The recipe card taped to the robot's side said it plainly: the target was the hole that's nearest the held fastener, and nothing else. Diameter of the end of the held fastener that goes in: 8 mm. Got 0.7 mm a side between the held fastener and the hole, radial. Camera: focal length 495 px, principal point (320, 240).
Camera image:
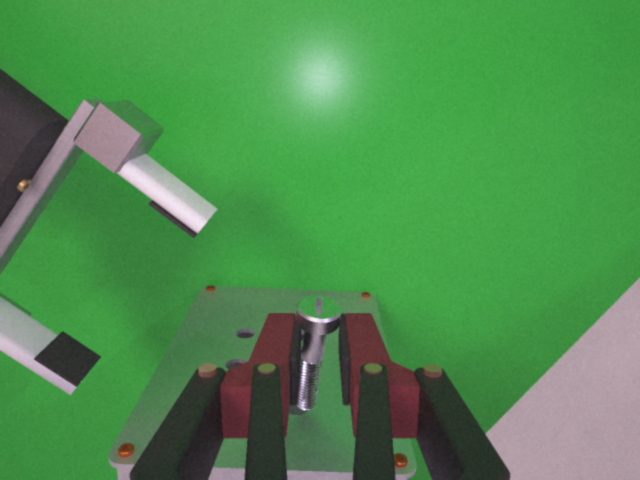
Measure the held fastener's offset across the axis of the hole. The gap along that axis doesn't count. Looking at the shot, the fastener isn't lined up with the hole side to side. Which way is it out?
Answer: Right

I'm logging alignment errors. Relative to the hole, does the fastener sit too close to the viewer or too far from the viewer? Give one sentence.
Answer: It sits too close to the viewer.

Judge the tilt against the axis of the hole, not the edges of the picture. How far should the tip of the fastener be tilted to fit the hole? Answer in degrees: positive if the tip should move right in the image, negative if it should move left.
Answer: +4°

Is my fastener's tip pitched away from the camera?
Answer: Yes.

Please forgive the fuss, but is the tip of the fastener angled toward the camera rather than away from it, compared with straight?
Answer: No
